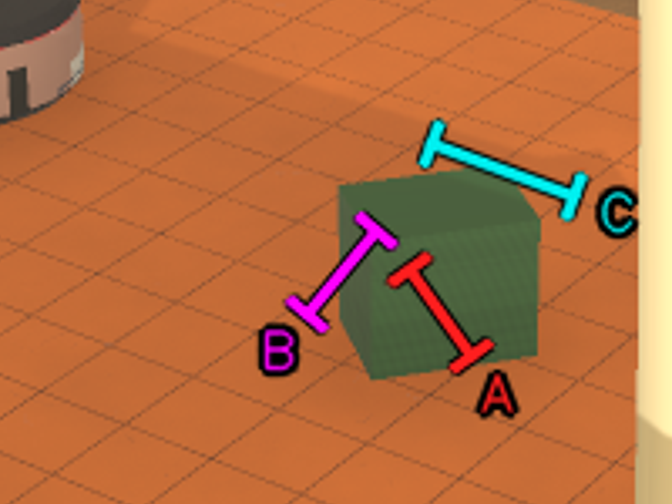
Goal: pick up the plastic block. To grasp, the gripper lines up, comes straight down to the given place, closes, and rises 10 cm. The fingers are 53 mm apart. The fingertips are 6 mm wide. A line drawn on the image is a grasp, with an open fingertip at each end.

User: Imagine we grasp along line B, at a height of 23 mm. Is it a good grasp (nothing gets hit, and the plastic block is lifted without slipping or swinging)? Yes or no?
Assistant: No
